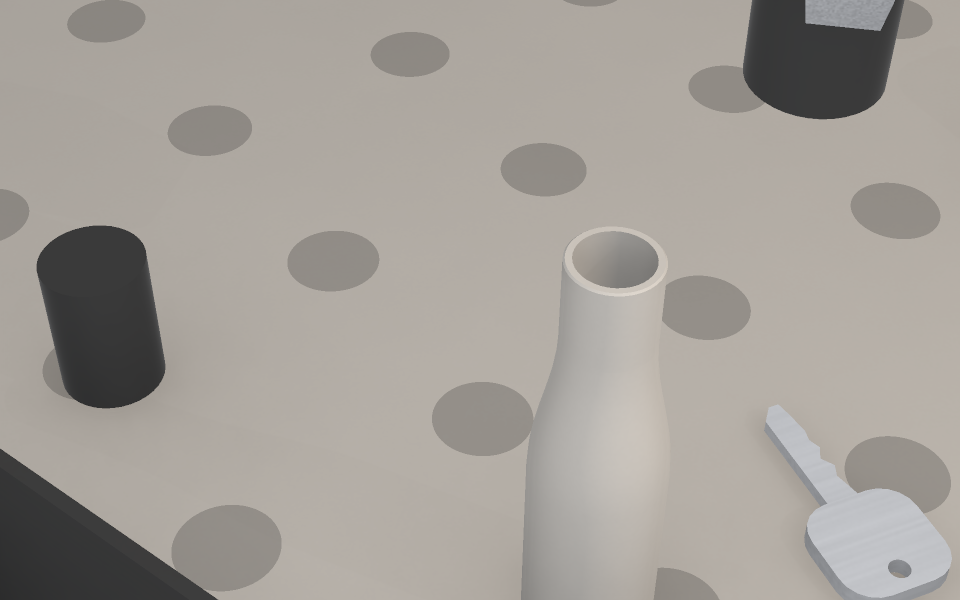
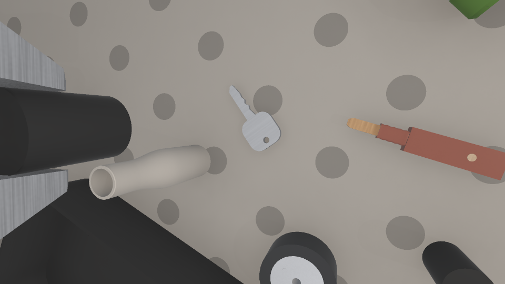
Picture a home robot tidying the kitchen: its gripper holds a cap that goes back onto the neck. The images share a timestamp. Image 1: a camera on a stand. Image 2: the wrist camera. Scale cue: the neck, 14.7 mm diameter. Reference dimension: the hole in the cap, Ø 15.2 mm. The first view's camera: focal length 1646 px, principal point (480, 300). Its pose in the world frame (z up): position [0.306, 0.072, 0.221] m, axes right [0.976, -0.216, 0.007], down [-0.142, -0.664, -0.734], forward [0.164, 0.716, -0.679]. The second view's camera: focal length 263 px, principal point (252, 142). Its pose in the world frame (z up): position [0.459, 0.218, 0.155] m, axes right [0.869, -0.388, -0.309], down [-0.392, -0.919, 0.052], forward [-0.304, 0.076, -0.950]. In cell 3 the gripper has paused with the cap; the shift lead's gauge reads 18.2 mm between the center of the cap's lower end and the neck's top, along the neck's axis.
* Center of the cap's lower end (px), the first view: (813, 75)
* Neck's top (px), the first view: (615, 259)
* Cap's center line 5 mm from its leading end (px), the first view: (819, 46)
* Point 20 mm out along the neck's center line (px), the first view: (624, 144)
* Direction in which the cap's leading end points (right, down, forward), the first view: [0.00, 0.71, 0.71]
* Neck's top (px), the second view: (101, 182)
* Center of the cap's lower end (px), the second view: (107, 126)
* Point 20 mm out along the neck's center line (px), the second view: (53, 194)
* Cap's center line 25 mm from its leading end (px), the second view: (19, 131)
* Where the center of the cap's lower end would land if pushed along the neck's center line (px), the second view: (146, 127)
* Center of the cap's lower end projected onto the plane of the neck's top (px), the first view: (796, 177)
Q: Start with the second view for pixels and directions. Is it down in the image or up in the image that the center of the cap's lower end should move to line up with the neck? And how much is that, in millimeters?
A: Down, 20.1 mm
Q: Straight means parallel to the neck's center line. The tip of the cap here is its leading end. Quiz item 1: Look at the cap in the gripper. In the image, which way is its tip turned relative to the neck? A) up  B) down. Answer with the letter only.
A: A
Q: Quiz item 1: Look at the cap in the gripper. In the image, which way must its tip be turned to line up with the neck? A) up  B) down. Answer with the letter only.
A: B
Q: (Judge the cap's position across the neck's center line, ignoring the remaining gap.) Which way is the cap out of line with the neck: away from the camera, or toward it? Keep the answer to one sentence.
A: It is out of line toward the camera.
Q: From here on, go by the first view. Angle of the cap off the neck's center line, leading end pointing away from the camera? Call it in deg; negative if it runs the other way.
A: 2.5
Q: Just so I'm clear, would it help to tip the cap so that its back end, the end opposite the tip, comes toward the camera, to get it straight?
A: No
